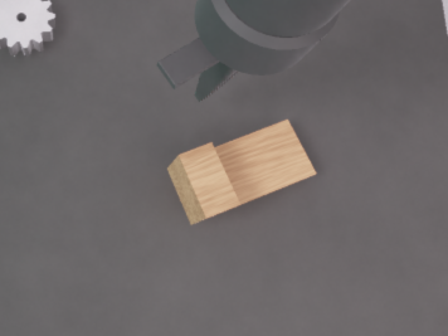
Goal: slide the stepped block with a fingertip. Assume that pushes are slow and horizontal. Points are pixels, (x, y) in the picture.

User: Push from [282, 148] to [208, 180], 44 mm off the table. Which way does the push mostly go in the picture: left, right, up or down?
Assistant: left

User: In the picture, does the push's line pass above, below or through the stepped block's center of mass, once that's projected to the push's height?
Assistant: Through it

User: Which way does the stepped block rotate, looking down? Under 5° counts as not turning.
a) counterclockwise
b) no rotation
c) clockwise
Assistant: b
